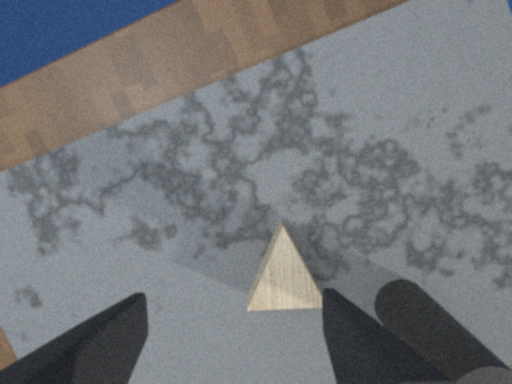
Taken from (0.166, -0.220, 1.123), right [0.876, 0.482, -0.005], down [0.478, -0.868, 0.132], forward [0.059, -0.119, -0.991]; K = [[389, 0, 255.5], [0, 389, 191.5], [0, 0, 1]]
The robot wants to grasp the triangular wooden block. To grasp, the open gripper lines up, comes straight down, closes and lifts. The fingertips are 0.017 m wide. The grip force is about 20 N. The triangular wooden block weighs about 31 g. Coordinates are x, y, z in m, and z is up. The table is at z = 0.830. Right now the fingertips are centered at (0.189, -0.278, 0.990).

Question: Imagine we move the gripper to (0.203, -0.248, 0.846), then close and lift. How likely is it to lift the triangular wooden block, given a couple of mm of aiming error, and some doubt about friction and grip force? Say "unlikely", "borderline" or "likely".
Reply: unlikely

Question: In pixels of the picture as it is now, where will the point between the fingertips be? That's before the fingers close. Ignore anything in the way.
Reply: (283, 199)

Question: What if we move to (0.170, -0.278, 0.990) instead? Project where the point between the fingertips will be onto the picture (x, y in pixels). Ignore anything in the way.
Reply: (188, 288)

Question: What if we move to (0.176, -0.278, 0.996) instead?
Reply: (201, 302)

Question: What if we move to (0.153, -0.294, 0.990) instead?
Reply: (127, 302)

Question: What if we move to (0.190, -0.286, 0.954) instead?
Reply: (233, 292)
